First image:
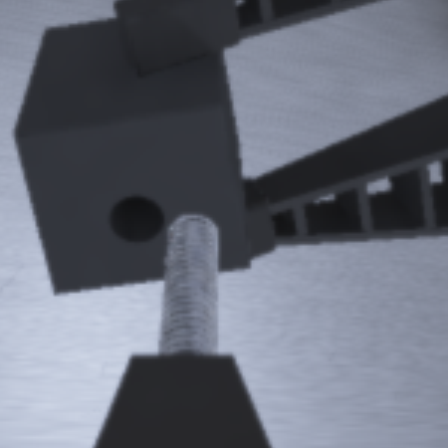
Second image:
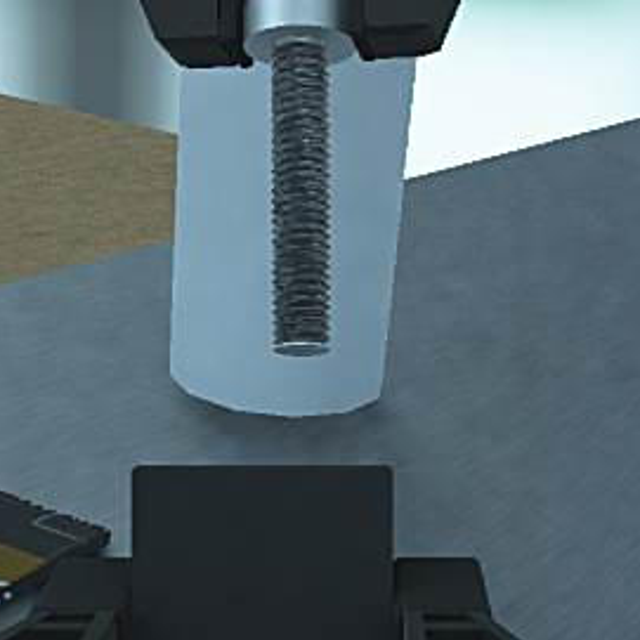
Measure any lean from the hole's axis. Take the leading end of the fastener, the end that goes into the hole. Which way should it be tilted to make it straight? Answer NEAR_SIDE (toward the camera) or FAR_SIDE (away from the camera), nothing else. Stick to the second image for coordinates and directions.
FAR_SIDE
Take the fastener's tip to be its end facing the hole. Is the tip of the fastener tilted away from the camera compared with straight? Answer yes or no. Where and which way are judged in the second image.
no
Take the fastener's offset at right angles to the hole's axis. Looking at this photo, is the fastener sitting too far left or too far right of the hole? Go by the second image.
It's sitting too far right.
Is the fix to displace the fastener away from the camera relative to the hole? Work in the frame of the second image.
Yes
